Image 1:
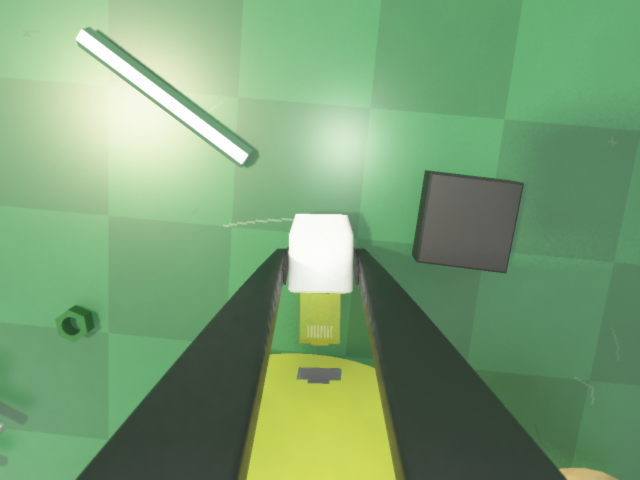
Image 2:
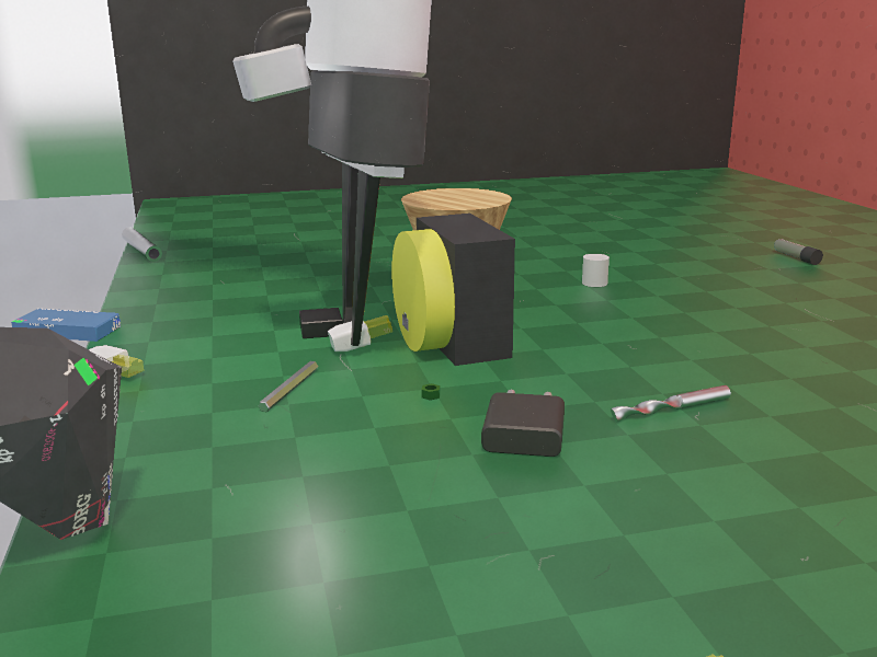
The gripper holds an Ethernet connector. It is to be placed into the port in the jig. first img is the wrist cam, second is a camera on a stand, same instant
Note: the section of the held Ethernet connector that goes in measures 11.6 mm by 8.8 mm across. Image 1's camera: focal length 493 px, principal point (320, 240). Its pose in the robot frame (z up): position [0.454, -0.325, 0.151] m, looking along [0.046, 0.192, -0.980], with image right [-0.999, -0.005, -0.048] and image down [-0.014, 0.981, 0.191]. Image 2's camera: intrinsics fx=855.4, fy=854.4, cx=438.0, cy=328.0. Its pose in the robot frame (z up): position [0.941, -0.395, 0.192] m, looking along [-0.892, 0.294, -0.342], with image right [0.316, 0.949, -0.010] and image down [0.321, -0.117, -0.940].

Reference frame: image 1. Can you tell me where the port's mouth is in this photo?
(319, 373)

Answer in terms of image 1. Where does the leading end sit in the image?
(319, 341)

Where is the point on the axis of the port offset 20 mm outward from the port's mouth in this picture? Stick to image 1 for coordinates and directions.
(319, 309)

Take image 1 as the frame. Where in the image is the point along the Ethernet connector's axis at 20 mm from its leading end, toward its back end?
(320, 273)

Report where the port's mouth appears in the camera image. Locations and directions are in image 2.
(405, 322)

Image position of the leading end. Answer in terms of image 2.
(389, 324)

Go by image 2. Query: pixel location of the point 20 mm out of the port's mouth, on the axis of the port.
(374, 326)

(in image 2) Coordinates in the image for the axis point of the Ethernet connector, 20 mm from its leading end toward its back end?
(358, 333)

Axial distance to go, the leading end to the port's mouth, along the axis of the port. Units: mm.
10 mm

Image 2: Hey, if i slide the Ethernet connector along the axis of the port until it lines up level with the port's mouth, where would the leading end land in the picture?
(405, 322)

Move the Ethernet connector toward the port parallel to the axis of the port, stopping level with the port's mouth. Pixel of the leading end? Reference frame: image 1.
(319, 373)

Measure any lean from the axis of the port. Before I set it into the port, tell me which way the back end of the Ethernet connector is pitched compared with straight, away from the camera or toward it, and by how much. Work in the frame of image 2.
Away from the camera by 4°

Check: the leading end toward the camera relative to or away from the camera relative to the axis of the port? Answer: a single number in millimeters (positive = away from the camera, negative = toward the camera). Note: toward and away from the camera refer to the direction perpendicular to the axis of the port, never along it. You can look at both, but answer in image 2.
0

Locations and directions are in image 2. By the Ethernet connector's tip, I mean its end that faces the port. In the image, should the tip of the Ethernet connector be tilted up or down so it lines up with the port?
down

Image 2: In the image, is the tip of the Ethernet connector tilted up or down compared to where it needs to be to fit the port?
up
